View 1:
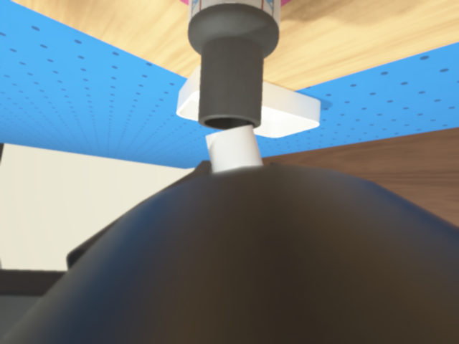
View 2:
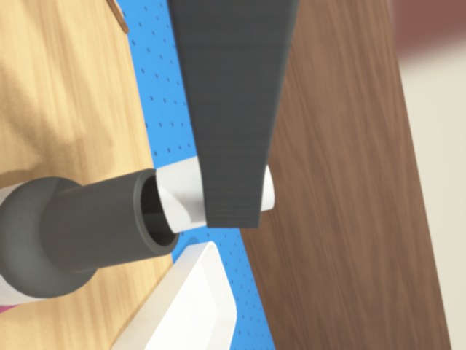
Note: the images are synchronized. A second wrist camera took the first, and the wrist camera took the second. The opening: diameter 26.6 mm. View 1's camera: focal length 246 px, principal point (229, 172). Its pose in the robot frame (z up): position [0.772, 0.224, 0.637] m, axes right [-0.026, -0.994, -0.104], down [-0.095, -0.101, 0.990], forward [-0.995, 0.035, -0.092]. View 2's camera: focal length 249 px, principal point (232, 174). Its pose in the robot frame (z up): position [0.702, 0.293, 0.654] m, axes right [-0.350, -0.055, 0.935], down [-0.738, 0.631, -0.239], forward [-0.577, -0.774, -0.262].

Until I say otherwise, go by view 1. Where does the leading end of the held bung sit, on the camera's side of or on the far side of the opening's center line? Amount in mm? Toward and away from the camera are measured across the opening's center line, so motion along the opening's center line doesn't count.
4 mm to the camera's side
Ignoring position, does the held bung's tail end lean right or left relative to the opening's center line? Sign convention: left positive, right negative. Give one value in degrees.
-16
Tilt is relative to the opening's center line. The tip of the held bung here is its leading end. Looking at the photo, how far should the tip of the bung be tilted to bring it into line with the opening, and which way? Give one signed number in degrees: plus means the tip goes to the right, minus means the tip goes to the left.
16°
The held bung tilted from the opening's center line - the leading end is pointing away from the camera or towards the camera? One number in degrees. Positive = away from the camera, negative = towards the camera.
-9
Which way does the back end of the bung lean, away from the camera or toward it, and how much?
Away from the camera, 9 degrees.
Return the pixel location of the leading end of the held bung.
(228, 130)
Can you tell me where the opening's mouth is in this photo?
(229, 124)
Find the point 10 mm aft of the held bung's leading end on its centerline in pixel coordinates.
(233, 150)
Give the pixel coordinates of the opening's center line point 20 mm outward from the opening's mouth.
(227, 162)
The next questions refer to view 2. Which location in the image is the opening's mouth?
(161, 210)
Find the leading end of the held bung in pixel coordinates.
(166, 200)
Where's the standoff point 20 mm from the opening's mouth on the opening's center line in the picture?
(211, 198)
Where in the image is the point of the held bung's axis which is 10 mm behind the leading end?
(193, 192)
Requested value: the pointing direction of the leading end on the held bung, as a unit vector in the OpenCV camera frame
[-0.96, 0.27, -0.13]
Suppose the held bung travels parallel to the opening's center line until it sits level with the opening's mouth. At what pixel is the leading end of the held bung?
(156, 202)
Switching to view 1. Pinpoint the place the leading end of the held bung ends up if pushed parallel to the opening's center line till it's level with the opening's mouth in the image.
(229, 122)
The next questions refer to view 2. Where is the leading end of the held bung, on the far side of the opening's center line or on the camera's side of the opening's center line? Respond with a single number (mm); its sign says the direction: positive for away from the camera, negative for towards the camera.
-3
